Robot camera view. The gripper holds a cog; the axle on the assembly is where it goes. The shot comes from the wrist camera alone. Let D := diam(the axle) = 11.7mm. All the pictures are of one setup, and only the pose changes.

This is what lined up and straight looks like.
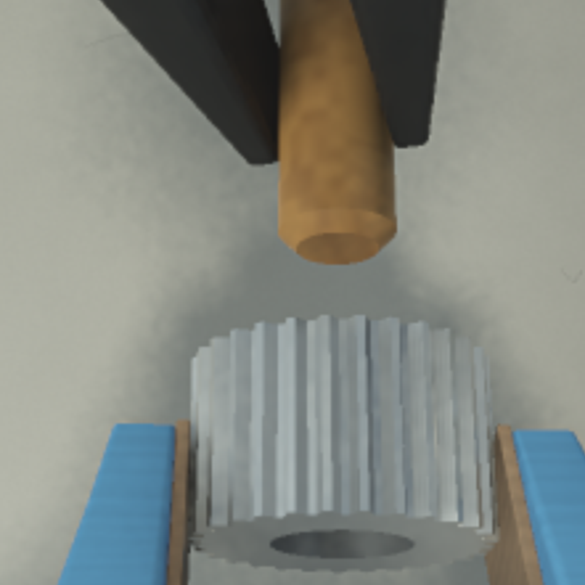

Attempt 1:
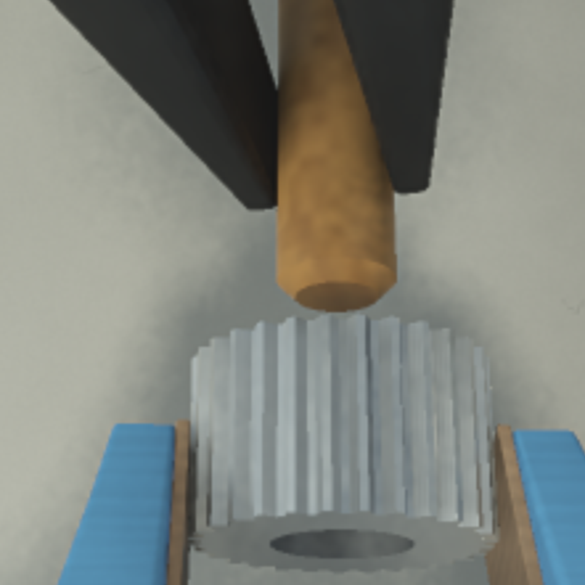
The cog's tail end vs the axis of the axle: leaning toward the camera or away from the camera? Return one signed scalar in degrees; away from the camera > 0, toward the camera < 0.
0
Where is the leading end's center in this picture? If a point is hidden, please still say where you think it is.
[339, 365]
